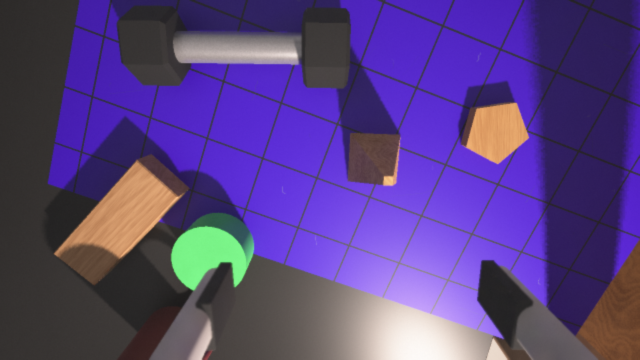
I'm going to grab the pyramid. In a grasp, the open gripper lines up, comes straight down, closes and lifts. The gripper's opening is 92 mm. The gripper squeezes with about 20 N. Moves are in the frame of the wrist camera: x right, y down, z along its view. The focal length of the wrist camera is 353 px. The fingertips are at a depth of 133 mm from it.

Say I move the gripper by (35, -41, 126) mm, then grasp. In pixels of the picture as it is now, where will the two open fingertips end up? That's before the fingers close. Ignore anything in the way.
(323, 177) and (449, 175)

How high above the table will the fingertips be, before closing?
75 mm

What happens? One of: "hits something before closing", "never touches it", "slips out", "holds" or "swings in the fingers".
holds

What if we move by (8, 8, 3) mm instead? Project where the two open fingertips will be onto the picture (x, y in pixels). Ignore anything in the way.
(257, 299) and (497, 298)

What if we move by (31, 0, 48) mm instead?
(316, 255) and (496, 253)

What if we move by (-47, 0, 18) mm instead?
(135, 269) and (348, 268)

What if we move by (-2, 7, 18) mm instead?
(240, 285) and (454, 283)
